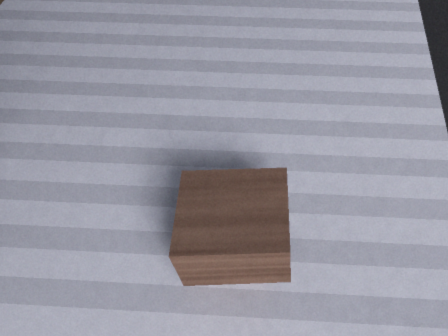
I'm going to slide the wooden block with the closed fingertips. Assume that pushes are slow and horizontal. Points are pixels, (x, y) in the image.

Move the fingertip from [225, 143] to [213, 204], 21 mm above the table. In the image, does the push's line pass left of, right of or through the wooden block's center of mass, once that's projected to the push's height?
Left of it

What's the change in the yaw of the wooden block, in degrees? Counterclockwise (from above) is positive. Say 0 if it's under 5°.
28
